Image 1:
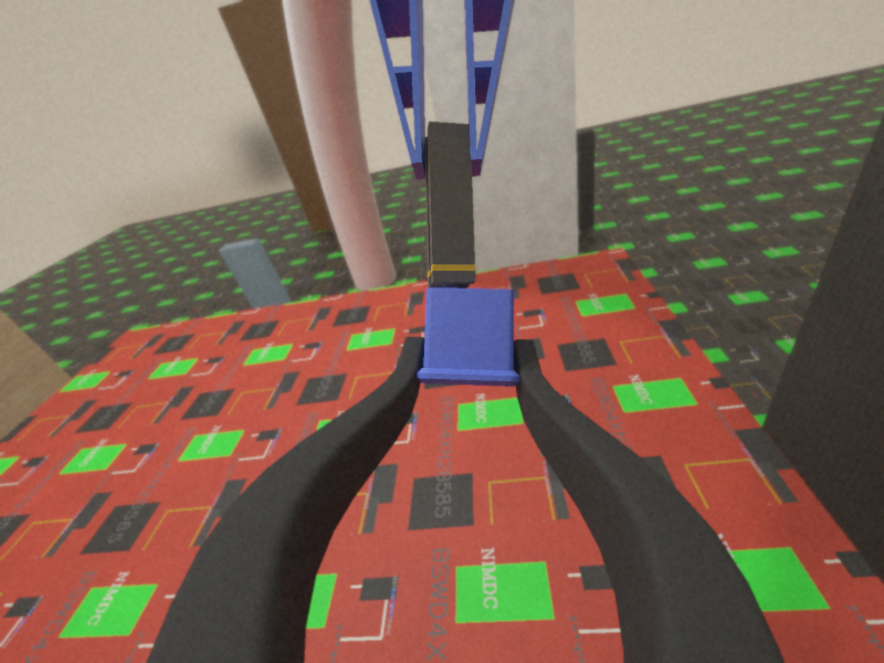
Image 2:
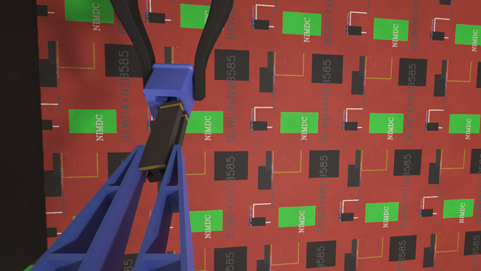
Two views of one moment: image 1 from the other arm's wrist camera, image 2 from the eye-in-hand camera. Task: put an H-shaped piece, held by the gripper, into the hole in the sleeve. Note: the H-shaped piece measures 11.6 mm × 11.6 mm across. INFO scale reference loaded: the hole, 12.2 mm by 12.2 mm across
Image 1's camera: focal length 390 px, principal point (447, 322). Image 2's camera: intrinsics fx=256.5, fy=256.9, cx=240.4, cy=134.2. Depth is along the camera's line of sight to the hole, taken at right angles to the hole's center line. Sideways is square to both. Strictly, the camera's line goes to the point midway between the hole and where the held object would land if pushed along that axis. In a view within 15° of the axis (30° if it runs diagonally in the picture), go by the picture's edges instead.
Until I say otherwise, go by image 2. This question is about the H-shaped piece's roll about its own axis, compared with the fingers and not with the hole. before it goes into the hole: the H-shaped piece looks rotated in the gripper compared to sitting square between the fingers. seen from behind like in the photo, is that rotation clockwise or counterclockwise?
counterclockwise
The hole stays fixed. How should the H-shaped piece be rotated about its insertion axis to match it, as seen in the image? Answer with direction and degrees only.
clockwise 12 degrees
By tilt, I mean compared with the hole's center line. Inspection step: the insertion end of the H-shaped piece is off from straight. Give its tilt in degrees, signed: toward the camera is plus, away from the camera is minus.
-5°
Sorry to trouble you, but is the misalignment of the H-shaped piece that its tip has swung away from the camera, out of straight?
Yes
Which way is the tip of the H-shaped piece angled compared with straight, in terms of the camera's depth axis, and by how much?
Away from the camera, 5°
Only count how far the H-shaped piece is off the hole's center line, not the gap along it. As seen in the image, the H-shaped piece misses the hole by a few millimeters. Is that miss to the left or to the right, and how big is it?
To the right, 5.0 mm
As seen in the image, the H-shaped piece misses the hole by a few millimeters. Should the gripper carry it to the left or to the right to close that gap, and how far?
To the left, 5.0 mm
